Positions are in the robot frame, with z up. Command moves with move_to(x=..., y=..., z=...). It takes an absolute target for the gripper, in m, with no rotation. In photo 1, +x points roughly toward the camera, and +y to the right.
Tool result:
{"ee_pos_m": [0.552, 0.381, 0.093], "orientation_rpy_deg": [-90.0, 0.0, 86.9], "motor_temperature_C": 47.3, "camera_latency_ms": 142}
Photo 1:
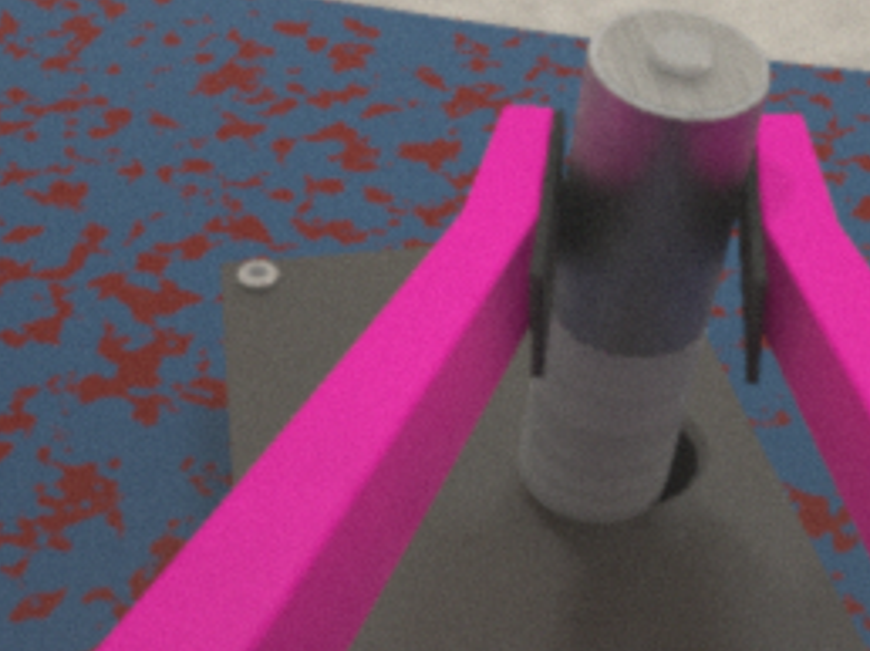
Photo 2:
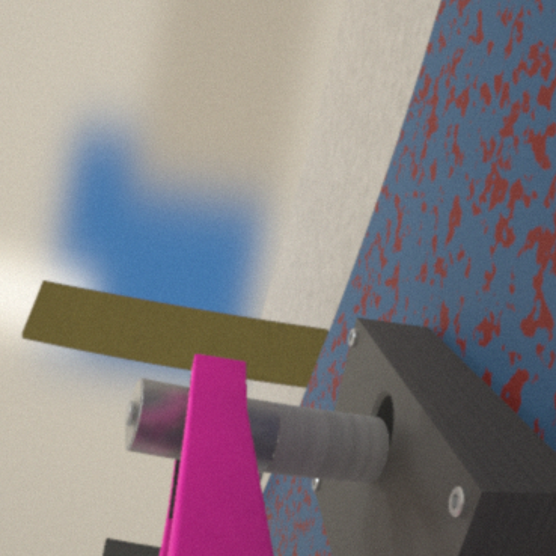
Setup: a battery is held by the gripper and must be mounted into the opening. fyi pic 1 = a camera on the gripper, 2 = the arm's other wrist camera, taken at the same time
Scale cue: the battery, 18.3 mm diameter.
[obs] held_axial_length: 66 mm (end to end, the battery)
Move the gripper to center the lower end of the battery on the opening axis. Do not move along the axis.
move_to(x=0.547, y=0.385, z=0.093)
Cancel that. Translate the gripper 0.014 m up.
move_to(x=0.552, y=0.381, z=0.107)
